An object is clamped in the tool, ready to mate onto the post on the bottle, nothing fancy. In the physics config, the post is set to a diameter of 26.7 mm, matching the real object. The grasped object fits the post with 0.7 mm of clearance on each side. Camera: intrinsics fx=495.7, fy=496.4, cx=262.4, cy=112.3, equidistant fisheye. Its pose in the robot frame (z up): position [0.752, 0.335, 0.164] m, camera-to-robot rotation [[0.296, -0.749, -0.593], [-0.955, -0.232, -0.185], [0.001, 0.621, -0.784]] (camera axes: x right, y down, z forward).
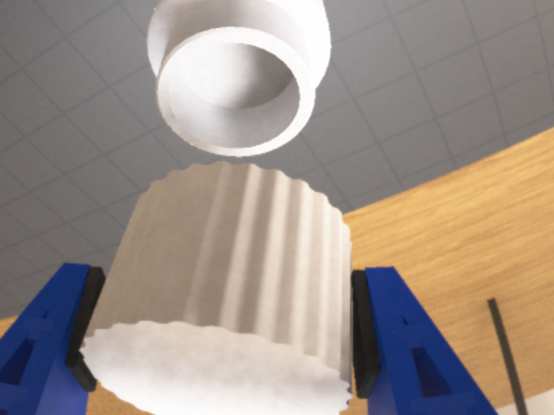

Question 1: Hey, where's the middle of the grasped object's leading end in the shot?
(240, 245)
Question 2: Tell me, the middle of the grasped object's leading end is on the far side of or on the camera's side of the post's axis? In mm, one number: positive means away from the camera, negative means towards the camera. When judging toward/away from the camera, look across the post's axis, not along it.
12
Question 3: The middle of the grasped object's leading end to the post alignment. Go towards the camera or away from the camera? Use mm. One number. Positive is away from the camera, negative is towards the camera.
-12
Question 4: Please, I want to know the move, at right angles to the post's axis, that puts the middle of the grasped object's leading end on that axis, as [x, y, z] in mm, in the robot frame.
[11.2, 4.8, 0.0]
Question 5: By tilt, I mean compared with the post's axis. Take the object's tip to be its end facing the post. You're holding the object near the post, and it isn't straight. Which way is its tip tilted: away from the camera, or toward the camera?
away
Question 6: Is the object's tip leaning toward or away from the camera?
It's leaning away from the camera.
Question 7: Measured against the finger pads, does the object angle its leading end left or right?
right
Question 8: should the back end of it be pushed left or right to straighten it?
right
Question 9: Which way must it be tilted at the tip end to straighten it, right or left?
left
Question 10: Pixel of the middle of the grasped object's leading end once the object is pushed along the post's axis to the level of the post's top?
(243, 153)
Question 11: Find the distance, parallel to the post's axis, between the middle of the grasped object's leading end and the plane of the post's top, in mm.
21 mm
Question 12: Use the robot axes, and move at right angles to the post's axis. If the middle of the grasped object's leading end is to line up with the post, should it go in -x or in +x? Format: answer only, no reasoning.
+x
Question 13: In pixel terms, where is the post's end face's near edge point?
(237, 32)
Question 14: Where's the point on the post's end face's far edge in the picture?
(231, 155)
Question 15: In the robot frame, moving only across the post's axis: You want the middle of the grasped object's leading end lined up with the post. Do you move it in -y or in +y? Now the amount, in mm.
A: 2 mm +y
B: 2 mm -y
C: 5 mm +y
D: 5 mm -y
C
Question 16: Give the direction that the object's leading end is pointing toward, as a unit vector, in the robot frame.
[-0.02, -0.12, -0.99]
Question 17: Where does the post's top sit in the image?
(234, 99)
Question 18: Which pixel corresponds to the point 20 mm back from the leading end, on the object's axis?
(218, 362)
